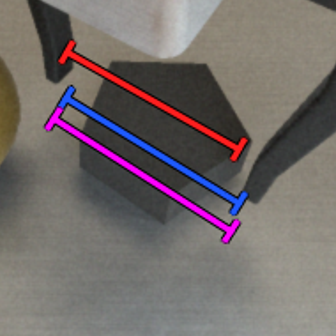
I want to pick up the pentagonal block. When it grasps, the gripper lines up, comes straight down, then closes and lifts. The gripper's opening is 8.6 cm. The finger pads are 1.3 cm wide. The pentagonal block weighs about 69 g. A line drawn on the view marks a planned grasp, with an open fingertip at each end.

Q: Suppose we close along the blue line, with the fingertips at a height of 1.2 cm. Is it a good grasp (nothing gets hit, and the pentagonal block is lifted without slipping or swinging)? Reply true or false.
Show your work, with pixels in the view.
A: Open fingertips: [66, 98] and [238, 203]
Way in: clear.
The fingers overlap it by 1.2 cm from their tips.
Width at the pads: 5.8 cm
Once gripped, the pads press on it about 20° from head-on.
Weight: about 69 g
Center of mass: [160, 131], 1.0 cm horizontally from the middle of where it's gripped
The pads can hold that.
Answer: true
